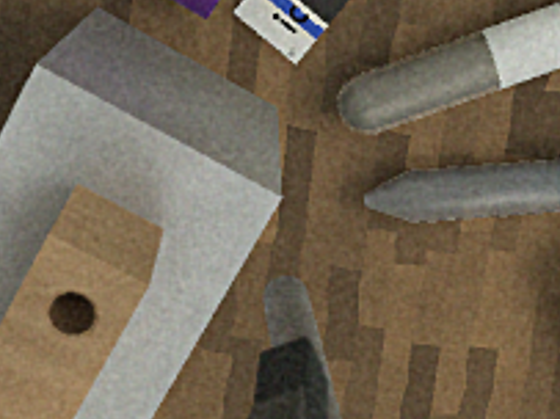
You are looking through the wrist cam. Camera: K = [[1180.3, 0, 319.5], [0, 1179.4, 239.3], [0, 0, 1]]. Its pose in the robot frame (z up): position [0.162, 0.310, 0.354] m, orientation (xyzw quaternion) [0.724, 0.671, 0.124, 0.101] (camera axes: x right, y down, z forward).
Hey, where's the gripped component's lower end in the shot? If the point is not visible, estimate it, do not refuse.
[285, 294]
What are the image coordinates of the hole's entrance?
[71, 315]
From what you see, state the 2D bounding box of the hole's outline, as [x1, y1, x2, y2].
[48, 294, 94, 336]
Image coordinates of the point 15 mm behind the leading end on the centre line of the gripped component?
[291, 325]
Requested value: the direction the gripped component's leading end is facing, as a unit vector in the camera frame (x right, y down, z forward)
[-0.11, -0.34, 0.93]
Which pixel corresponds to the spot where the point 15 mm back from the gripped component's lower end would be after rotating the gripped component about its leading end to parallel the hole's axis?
[286, 323]
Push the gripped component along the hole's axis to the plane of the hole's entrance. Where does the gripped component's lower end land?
[285, 293]
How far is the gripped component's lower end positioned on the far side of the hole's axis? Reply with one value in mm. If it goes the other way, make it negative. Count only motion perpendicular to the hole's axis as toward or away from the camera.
-13
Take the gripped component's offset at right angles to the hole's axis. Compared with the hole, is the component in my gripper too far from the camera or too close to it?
It's too close to the camera.
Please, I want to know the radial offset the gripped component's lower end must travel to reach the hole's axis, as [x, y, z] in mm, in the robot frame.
[1.0, -42.5, 0.0]
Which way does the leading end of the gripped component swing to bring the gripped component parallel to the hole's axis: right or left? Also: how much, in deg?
right, 4 deg
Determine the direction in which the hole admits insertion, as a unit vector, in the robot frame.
[0.00, 0.00, -1.00]
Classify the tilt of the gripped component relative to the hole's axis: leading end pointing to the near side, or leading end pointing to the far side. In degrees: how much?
near side, 1 deg
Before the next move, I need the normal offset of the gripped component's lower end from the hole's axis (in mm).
42 mm
